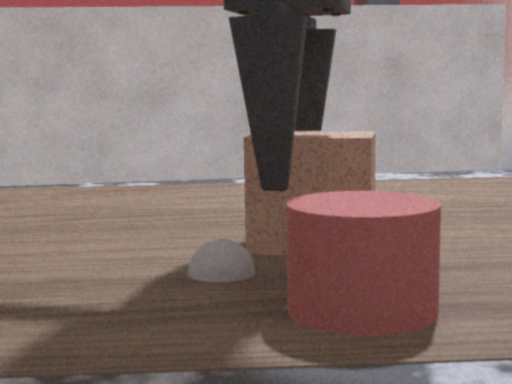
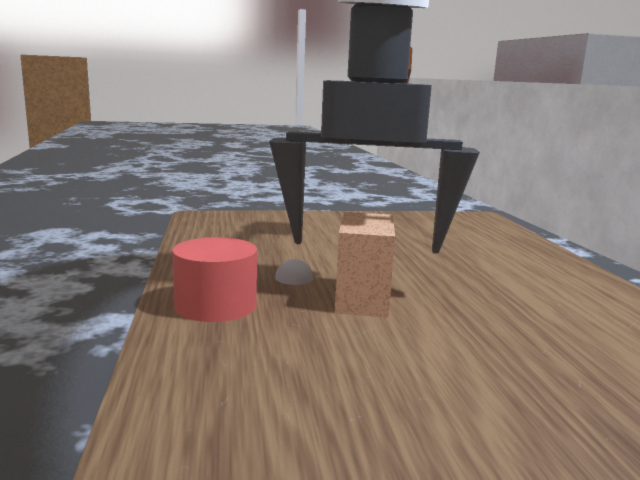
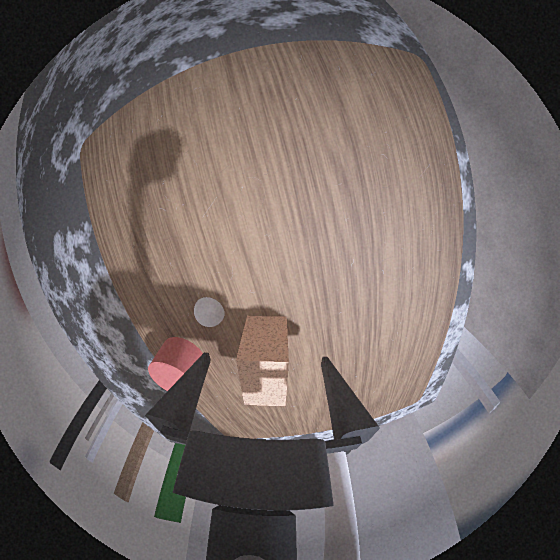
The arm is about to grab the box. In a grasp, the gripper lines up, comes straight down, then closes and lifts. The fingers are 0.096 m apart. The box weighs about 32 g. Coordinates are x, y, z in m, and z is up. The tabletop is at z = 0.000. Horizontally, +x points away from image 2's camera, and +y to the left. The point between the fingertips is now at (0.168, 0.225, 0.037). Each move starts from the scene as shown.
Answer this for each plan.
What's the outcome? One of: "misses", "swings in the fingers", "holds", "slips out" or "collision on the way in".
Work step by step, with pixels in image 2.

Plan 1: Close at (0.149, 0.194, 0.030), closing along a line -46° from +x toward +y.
Open fingertips: (366, 279) and (449, 253)
Their height above the table: 0.030 m
Way in: clear.
The fingers overlap it by 0.027 m from their tips.
They meet a corner or a slope.
That's too steep for friction to hold.
Answer: slips out

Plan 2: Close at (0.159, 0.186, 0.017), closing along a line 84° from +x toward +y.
Open fingertips: (353, 274) and (486, 283)
Their height above the table: 0.017 m
Way in: a finger hits the box at (353, 219).
Answer: collision on the way in

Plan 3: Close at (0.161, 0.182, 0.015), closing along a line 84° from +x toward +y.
Open fingertips: (357, 276) and (490, 286)
Their height above the table: 0.015 m
Way in: a finger hits the box at (358, 219).
Answer: collision on the way in

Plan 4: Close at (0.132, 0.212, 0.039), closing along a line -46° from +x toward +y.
Open fingertips: (339, 275) and (431, 248)
Their height above the table: 0.039 m
Way in: clear.
The fingers overlap it by 0.019 m from their tips.
They meet a corner or a slope.
That's too steep for friction to hold.
Answer: slips out

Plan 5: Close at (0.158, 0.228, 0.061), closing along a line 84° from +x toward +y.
Open fingertips: (296, 213) and (433, 221)
Their height above the table: 0.061 m
Way in: clear.
Between the pads: nothing. They close 0.004 m short of it.
Answer: misses
